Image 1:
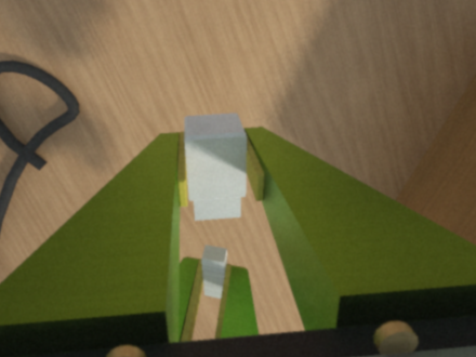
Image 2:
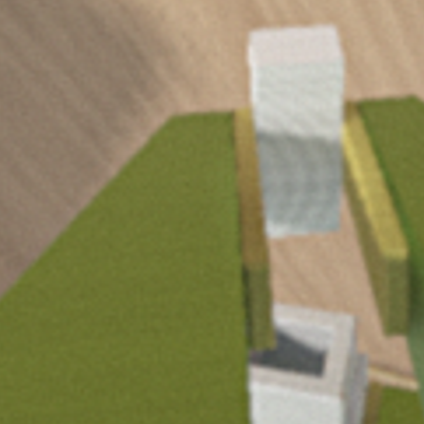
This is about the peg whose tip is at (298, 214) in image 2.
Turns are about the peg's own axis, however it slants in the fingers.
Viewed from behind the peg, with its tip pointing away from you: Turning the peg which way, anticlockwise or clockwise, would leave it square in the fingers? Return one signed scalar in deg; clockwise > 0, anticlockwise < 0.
0

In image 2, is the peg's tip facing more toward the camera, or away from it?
Away
